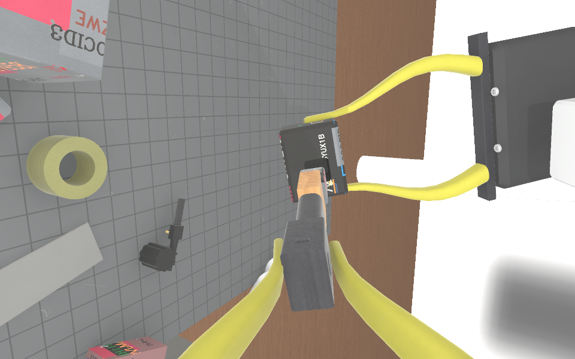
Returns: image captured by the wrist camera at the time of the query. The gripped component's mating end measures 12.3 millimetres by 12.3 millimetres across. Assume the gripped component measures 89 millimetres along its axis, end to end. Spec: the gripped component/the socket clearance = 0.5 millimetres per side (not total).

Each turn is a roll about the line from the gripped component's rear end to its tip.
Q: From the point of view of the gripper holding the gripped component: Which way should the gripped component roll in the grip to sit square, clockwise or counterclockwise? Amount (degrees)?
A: Clockwise, 14°
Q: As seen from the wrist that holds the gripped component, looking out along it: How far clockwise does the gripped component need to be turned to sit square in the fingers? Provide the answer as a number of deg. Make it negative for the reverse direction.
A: 14
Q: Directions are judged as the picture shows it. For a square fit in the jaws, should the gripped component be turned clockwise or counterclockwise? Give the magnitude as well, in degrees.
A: Clockwise, 14°
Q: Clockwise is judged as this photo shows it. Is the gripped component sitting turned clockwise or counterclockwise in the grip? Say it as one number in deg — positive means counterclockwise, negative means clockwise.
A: 14
